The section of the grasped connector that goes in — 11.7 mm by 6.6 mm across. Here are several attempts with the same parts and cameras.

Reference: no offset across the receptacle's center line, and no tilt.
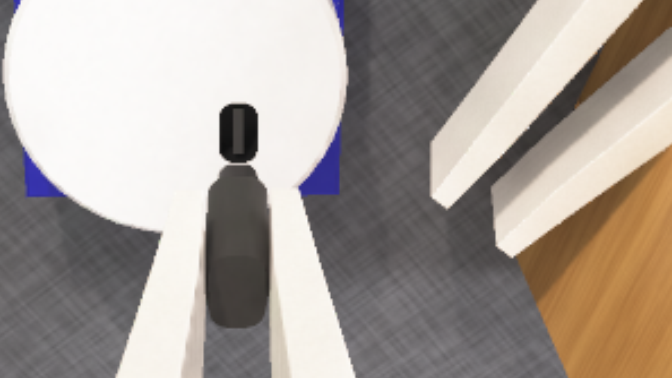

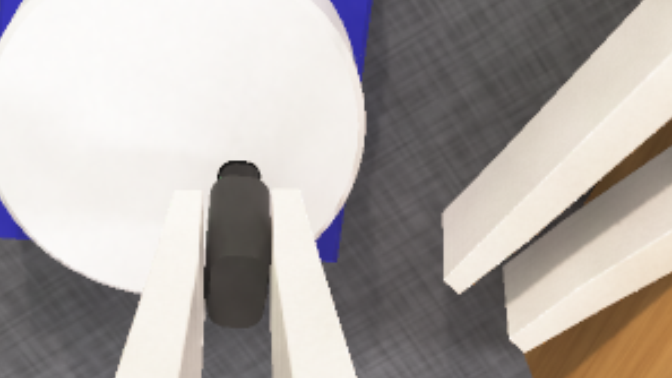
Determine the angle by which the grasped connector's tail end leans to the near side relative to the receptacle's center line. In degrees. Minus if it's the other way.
0.5
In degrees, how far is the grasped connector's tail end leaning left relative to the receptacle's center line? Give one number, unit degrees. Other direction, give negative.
-0.1
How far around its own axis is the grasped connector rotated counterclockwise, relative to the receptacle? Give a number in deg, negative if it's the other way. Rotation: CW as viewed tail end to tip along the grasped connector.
0.0
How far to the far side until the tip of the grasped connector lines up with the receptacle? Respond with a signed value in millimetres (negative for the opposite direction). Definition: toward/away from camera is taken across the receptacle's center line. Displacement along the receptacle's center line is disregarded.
0.0
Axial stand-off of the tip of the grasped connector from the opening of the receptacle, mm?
0.2 mm
